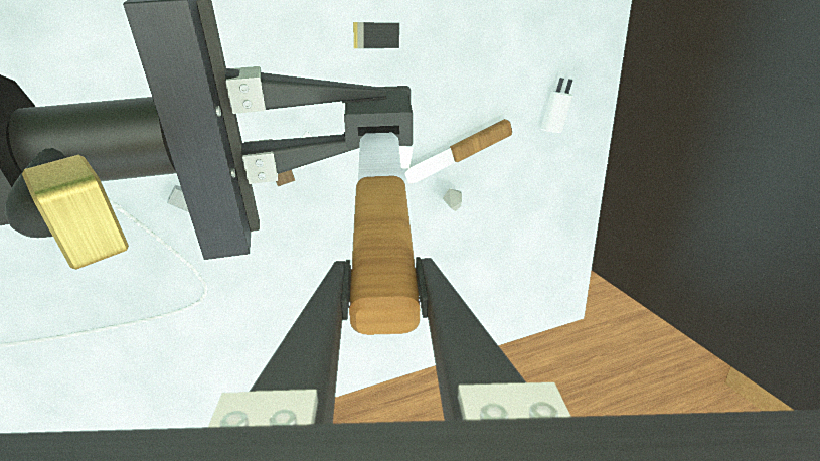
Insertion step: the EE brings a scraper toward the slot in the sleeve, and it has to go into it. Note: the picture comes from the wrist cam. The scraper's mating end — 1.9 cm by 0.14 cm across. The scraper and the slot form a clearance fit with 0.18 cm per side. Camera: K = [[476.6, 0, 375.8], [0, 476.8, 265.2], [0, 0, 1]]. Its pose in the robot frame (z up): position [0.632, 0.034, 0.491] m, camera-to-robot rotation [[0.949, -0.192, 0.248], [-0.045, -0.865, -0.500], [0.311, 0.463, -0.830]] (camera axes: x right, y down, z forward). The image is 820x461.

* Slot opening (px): (379, 130)
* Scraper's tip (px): (379, 133)
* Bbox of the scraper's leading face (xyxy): [365, 132, 392, 134]
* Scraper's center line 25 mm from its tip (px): (379, 154)
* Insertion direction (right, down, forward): [-0.01, -0.61, 0.79]
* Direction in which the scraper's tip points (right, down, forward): [-0.01, -0.61, 0.79]
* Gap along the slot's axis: 12.8 mm
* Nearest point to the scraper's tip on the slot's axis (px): (379, 140)
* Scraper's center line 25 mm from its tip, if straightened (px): (379, 154)
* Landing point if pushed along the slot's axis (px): (378, 124)
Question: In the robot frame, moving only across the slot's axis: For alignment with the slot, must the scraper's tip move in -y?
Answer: Yes
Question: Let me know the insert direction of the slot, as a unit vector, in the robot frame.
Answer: [0.31, 0.13, -0.94]
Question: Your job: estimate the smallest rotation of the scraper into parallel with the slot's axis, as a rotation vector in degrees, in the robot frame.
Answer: [0, 0, 0]
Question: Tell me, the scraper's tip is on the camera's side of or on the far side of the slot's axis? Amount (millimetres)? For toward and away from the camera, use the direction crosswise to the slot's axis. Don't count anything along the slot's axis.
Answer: 3.5 mm to the camera's side
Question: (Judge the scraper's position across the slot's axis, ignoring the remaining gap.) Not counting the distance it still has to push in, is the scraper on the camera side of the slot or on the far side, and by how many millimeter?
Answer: On the camera side, 3.5 mm.
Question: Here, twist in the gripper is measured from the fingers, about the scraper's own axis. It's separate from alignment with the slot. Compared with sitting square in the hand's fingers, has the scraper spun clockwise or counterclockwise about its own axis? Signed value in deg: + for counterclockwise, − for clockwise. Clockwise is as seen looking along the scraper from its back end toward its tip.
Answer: 0
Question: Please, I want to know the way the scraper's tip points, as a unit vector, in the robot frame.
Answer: [0.31, 0.13, -0.94]
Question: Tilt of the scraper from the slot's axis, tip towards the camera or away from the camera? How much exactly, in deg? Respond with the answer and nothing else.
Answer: 0 degrees
